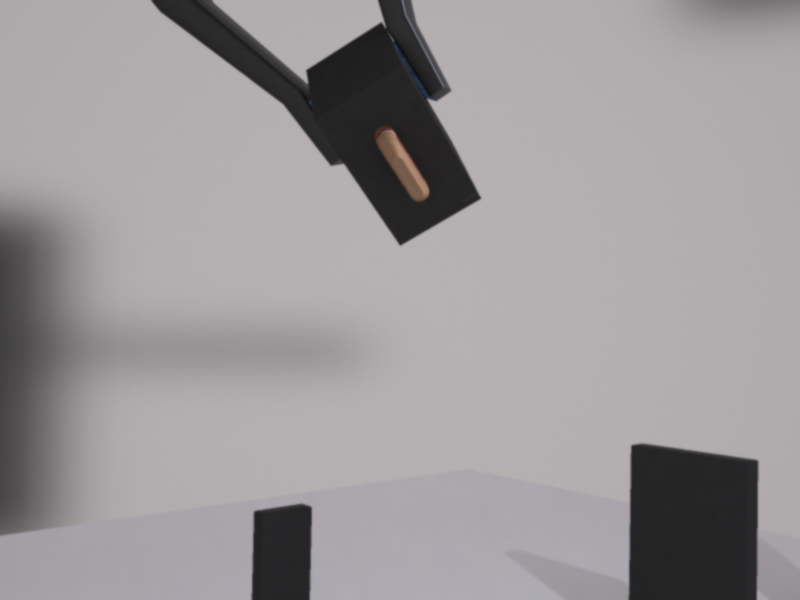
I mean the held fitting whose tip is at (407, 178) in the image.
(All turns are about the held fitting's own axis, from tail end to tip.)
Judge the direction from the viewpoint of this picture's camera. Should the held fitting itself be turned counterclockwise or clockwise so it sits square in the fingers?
Counterclockwise
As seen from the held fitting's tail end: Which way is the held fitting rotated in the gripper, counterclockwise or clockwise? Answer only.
Counterclockwise
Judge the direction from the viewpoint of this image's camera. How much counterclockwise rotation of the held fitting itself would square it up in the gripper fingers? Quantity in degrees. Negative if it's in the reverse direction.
4
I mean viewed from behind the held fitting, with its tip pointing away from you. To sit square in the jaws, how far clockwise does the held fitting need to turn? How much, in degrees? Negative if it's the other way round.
4
